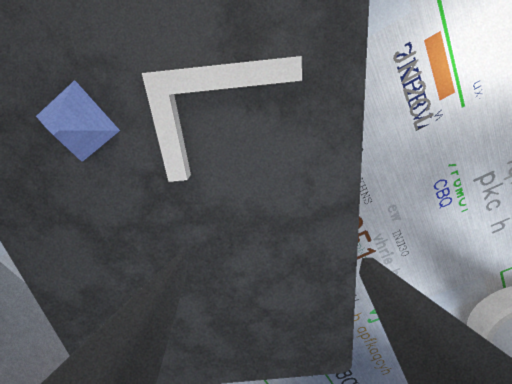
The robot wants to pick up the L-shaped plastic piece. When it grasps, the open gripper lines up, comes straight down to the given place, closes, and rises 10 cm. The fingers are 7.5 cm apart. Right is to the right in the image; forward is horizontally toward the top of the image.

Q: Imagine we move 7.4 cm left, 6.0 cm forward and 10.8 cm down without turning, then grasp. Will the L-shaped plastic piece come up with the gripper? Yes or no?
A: Yes

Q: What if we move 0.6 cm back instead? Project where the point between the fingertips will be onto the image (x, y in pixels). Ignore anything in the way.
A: (273, 277)

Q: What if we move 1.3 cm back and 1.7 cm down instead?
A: (270, 264)

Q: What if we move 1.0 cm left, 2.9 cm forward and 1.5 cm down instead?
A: (249, 190)

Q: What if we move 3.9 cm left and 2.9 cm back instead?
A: (189, 315)

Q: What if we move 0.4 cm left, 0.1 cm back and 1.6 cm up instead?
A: (266, 296)

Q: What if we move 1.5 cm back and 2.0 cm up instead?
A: (276, 330)

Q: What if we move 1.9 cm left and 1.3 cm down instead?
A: (231, 247)
